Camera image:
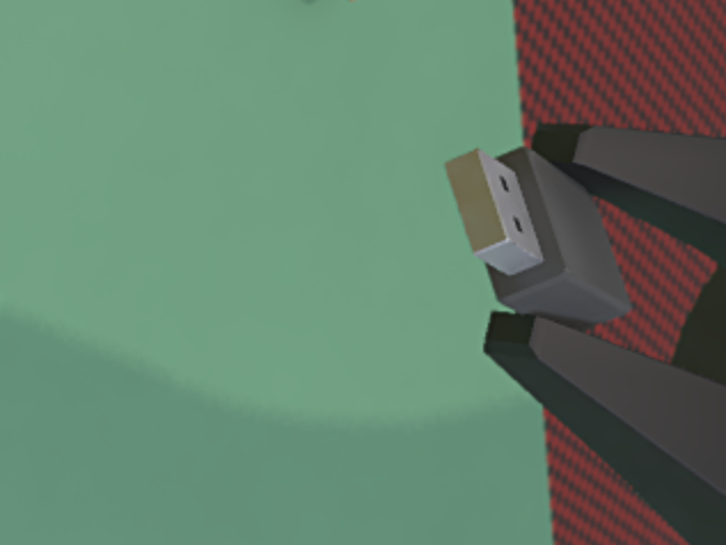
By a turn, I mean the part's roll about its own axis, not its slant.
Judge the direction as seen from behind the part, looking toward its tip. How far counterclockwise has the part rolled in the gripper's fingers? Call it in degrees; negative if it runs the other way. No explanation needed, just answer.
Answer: -31.1

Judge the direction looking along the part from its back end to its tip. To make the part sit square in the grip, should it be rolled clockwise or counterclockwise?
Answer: counterclockwise
